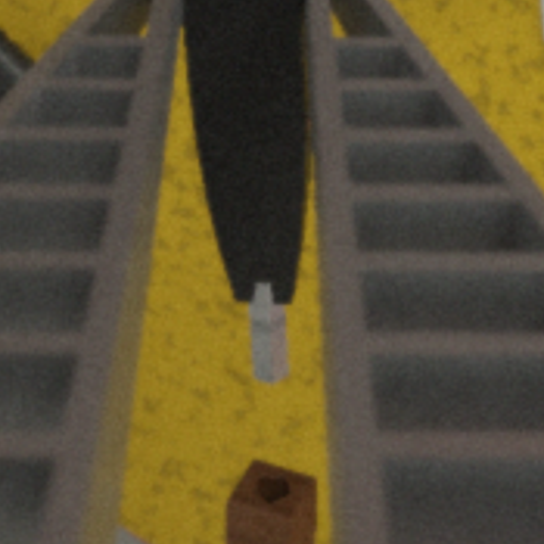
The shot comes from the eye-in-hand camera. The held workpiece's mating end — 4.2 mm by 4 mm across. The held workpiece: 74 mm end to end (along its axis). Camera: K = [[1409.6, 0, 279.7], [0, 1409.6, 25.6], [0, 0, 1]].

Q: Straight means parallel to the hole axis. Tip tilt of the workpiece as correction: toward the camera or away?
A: As correction, the tip should be tilted 2° away from the camera.

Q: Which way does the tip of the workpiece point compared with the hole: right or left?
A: Right

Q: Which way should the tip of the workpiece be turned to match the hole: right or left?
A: Left
